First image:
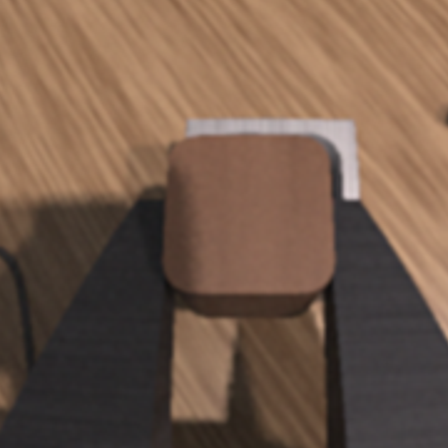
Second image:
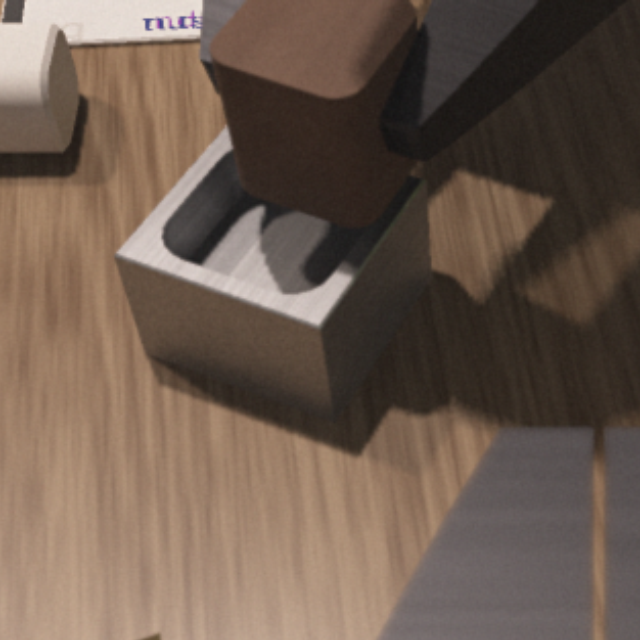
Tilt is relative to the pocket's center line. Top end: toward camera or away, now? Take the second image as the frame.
toward
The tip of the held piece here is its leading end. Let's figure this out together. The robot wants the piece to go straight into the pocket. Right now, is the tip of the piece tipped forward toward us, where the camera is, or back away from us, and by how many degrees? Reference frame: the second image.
Back away from us, 1.7 degrees.
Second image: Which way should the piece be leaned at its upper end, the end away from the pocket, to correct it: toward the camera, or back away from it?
Back away from it
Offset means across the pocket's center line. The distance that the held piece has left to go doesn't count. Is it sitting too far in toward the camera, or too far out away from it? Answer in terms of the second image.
Too far out away from it
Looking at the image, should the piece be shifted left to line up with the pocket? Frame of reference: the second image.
Yes
